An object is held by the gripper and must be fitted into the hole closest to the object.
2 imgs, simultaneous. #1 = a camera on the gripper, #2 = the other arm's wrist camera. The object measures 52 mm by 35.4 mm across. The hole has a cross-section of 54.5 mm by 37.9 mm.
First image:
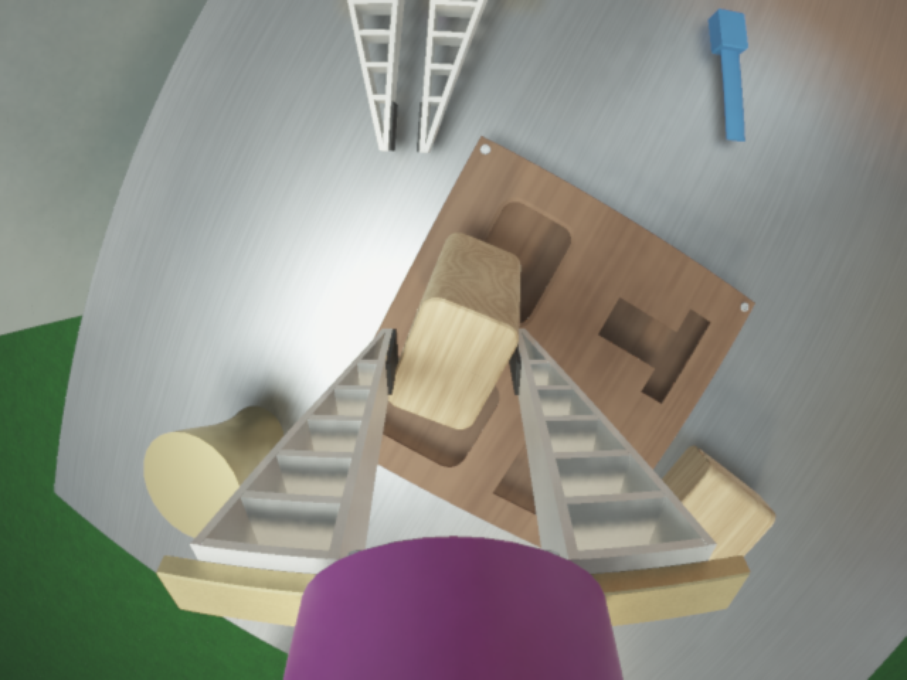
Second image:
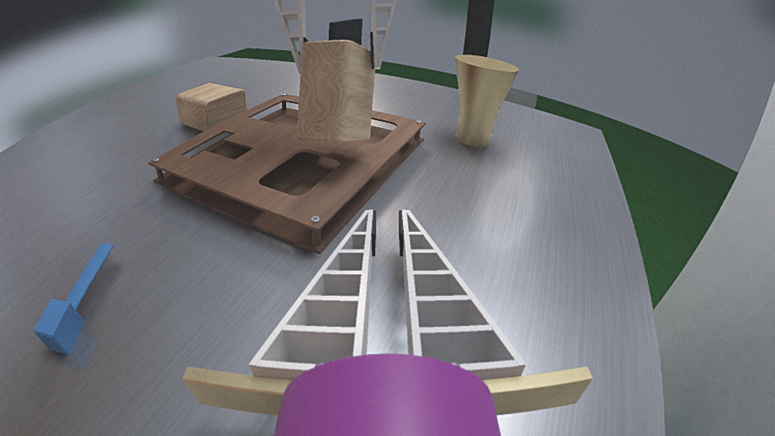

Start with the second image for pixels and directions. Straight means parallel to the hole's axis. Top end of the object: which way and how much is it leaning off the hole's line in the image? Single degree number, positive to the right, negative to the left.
4°
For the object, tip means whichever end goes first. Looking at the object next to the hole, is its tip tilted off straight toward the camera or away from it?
Its tip is tilted off toward the camera.
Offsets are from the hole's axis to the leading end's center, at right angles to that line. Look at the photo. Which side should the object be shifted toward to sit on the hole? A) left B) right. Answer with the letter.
A
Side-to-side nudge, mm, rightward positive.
-25 mm
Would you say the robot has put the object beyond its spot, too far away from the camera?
Yes
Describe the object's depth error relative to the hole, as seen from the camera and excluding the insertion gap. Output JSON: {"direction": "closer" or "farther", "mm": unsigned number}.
{"direction": "farther", "mm": 10}
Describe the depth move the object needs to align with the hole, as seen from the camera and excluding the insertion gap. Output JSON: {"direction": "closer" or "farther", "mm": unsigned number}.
{"direction": "closer", "mm": 10}
